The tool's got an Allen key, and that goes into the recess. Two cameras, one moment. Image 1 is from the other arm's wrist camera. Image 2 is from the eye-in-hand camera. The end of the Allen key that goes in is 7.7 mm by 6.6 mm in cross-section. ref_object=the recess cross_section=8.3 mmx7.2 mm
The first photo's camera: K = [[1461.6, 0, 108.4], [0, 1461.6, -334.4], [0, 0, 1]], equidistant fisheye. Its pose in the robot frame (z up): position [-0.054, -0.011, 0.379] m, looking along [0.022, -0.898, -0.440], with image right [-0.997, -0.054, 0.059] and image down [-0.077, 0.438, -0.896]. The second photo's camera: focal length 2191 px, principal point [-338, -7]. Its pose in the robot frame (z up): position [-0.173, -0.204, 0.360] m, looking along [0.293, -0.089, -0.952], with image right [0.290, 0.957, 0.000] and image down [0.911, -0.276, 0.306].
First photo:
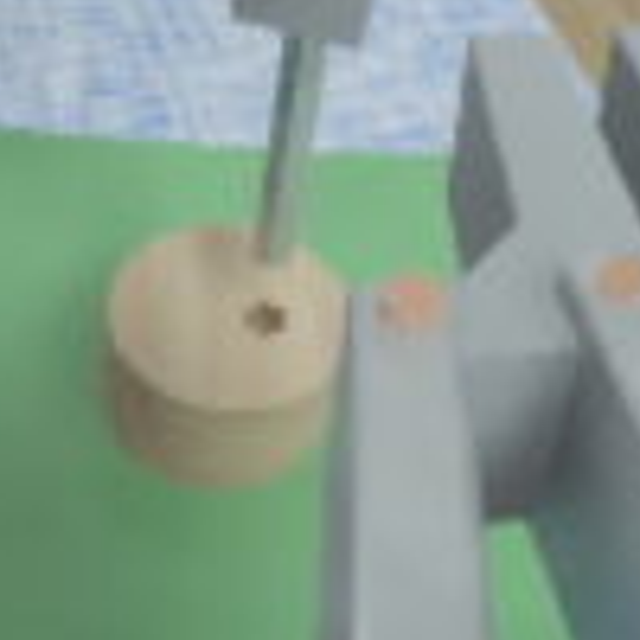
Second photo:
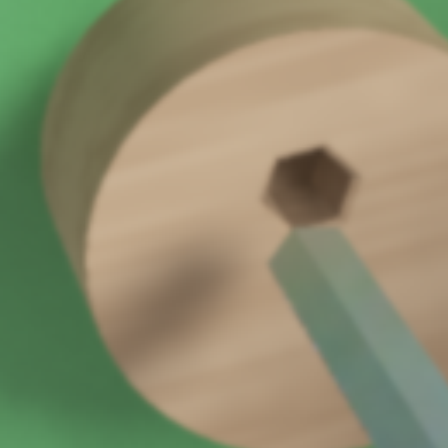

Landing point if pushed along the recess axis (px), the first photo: [263, 301]
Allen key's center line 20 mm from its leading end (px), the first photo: [286, 173]
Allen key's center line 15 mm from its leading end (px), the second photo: [366, 347]
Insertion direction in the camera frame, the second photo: [0.00, -0.31, 0.95]
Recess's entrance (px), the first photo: [264, 316]
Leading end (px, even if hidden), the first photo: [273, 255]
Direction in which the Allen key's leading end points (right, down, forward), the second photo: [-0.01, -0.33, 0.94]
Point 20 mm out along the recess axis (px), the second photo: [379, 289]
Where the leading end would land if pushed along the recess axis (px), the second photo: [271, 202]

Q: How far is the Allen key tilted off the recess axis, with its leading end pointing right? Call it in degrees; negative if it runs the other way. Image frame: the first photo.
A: 1
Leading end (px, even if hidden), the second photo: [310, 260]
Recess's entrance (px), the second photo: [309, 191]

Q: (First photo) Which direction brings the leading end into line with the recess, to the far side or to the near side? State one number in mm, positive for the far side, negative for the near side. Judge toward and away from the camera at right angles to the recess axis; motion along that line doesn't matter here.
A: -3.3

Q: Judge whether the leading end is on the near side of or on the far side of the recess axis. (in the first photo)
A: Far side
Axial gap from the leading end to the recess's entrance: 12.3 mm
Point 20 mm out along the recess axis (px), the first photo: [280, 240]

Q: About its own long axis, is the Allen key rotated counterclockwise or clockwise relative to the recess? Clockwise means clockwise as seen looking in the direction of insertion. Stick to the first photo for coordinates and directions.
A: Clockwise

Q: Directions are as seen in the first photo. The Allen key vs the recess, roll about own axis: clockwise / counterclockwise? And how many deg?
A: 17 degrees clockwise

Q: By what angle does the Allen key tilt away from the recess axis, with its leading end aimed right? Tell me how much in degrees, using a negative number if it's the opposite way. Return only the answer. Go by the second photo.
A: 0

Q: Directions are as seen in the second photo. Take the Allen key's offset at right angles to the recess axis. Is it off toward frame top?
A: No

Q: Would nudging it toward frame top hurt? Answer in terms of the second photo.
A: No
